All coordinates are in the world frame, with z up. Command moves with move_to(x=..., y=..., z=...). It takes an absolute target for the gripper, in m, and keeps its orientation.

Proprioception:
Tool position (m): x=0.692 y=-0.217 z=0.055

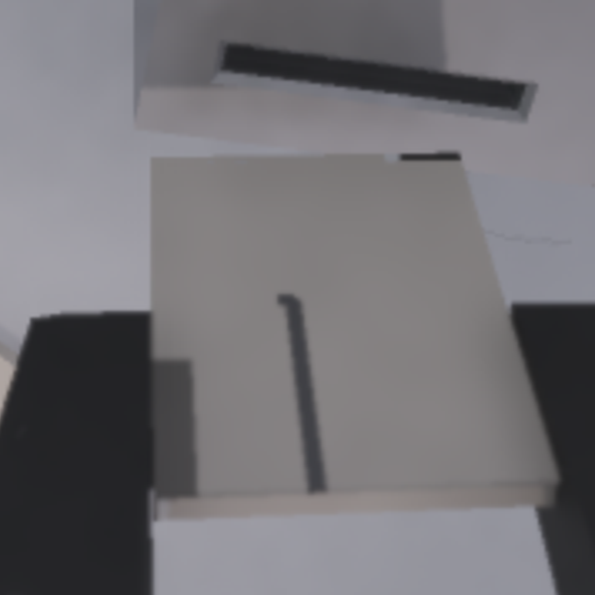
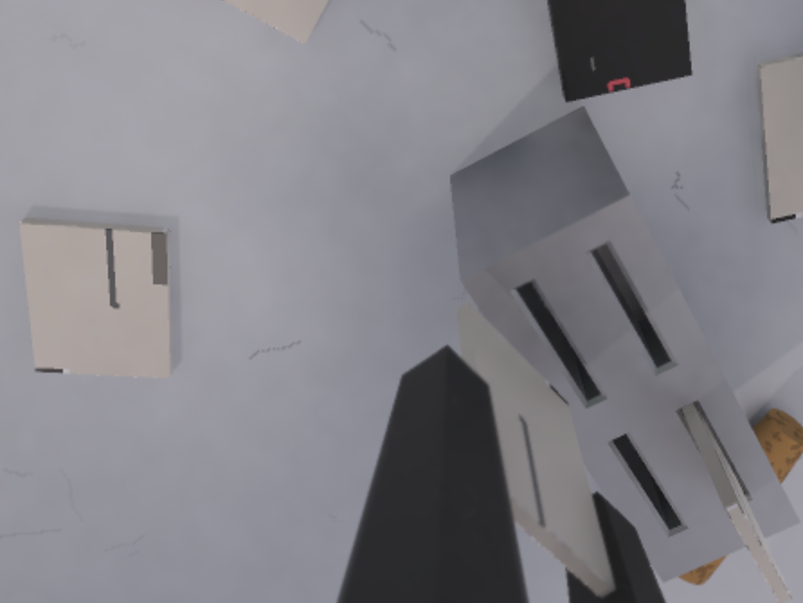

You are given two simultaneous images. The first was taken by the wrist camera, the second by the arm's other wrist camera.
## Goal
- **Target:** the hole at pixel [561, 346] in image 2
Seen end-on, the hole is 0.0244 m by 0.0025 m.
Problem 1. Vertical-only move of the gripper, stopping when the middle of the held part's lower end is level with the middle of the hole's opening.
move_to(x=0.692, y=-0.217, z=0.051)
